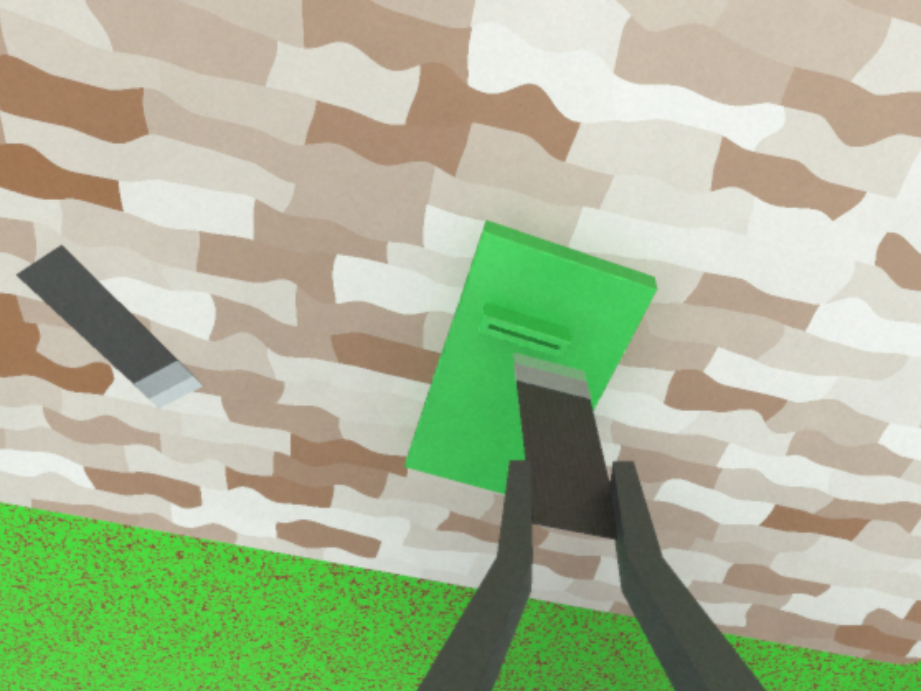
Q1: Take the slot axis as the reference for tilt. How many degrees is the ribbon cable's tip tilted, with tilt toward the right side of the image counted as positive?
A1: -7°
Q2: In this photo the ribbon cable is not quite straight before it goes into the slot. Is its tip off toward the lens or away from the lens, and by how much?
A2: Toward the lens, 2°
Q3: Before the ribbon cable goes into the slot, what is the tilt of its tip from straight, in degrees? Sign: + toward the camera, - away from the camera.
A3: +2°
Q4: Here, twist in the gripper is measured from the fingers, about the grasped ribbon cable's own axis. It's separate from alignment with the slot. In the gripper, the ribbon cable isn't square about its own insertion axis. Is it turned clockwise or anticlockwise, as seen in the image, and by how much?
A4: clockwise, 20°
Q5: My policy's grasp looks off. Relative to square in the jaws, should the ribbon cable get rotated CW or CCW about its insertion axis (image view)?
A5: CCW
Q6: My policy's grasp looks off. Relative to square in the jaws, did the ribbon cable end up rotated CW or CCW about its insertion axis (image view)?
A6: CW
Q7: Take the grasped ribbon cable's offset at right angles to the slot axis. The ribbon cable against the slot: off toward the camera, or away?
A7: toward the camera
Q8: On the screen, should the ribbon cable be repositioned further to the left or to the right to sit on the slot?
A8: It should be repositioned further to the left.
